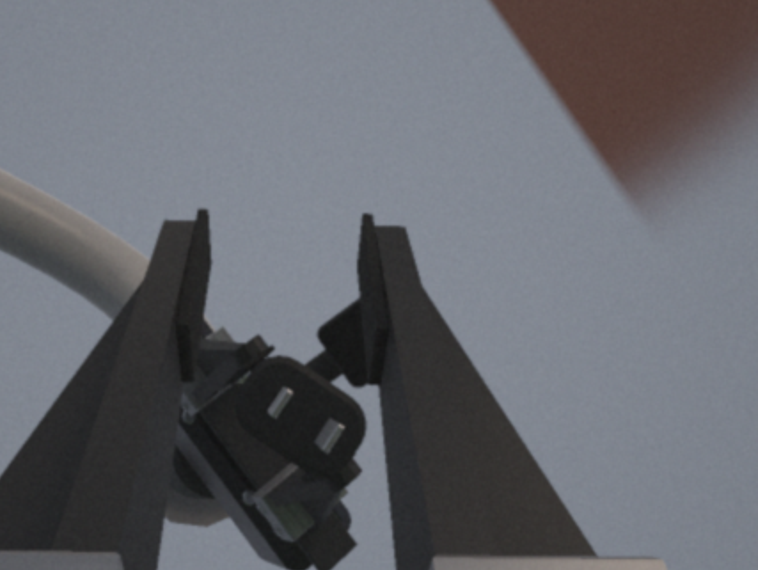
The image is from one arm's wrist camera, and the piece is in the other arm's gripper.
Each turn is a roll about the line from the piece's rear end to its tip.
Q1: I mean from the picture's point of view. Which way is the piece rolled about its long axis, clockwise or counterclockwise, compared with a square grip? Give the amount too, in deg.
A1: 19° counterclockwise
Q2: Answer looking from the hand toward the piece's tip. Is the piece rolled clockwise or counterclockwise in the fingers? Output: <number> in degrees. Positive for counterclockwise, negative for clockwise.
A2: -19
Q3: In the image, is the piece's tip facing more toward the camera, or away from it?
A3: Toward
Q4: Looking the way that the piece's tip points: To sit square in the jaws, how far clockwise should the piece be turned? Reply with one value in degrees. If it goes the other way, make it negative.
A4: -19
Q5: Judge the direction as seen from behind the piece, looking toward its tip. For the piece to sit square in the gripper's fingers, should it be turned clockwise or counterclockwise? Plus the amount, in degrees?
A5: 19° counterclockwise
